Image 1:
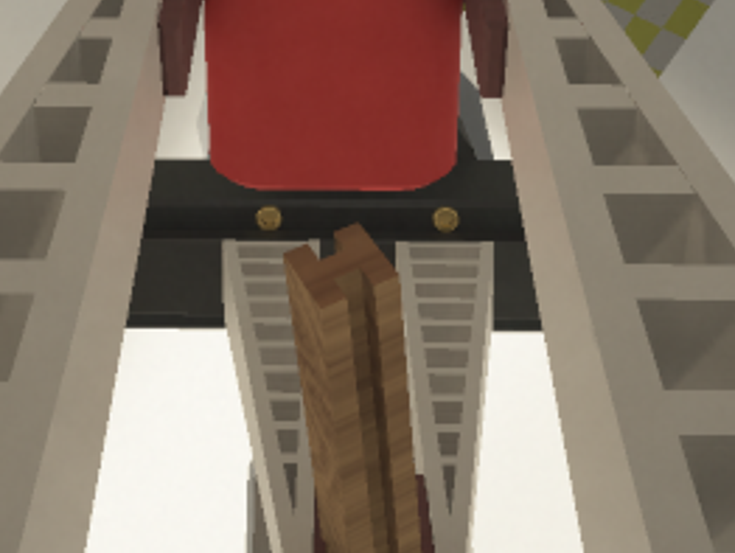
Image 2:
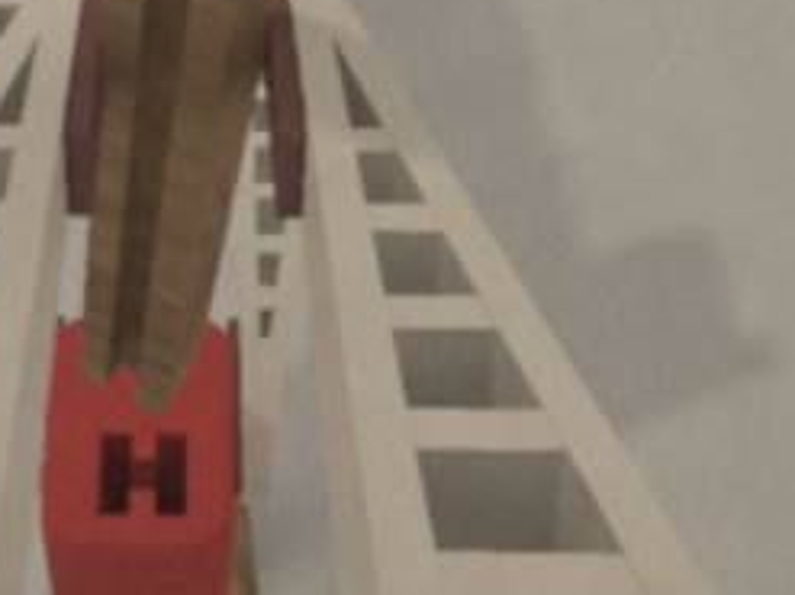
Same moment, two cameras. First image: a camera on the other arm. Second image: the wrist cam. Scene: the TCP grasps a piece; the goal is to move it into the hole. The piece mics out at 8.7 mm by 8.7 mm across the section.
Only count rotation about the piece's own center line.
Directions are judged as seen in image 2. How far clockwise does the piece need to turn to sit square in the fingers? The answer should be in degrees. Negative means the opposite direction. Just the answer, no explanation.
-27
